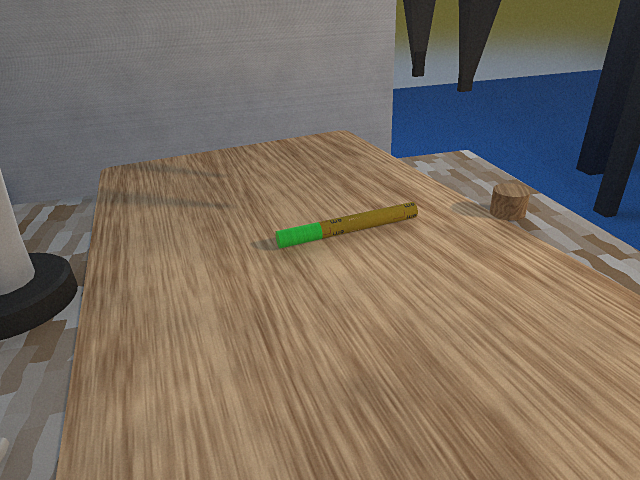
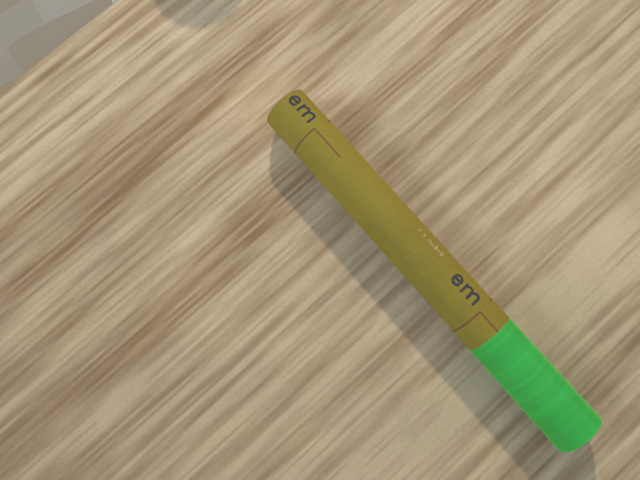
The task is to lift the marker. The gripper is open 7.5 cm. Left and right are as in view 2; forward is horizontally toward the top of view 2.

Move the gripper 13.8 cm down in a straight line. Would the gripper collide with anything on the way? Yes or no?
Yes
